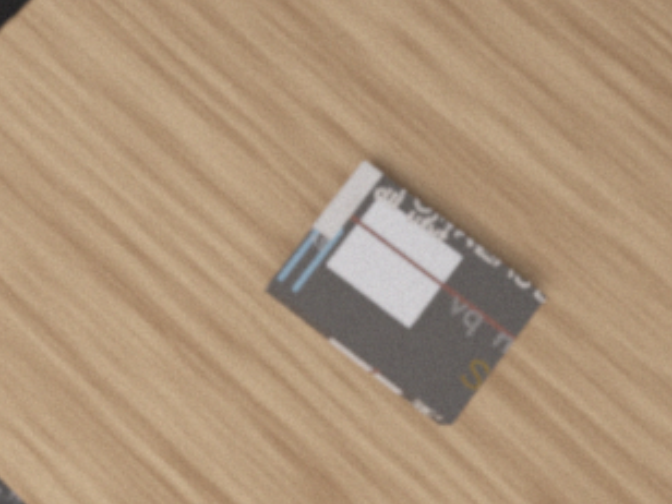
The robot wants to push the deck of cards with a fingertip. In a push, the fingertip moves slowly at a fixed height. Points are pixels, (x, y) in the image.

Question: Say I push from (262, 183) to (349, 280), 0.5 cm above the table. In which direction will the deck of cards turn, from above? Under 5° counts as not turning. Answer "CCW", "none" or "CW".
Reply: CCW
